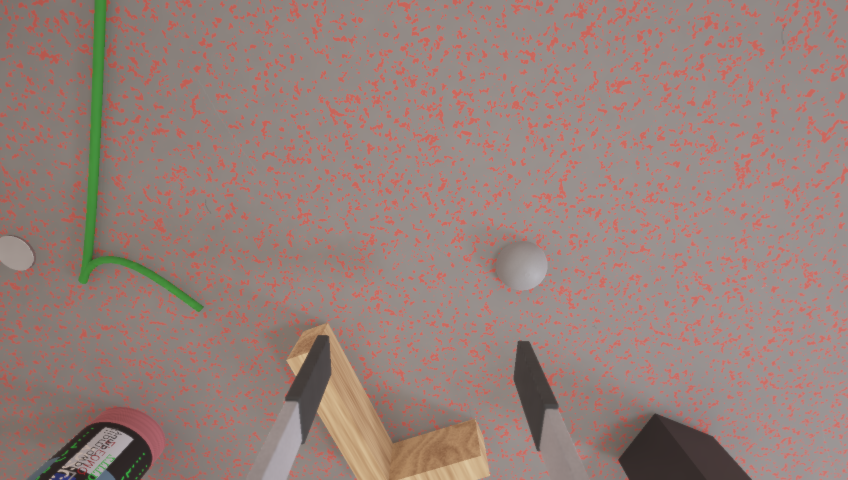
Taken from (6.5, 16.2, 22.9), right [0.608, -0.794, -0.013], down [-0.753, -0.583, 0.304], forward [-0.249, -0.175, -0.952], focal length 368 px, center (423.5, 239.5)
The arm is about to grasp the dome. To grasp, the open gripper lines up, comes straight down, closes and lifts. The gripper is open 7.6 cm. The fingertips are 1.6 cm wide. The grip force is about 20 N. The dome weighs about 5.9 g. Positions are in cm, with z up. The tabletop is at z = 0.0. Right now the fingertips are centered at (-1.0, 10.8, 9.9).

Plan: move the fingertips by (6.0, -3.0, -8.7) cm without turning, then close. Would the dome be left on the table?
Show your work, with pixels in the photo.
Open fingertips: (461, 227) and (585, 231)
Their height above the table: 1.2 cm
Way in: clear.
Between the pads: nothing. They close 0.8 cm to the side of it.
Answer: Yes

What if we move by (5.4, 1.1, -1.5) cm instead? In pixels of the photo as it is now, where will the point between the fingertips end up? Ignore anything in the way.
(481, 231)

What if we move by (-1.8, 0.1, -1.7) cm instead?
(397, 360)

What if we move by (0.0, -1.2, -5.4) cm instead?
(441, 310)

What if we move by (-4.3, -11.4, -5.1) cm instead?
(527, 450)
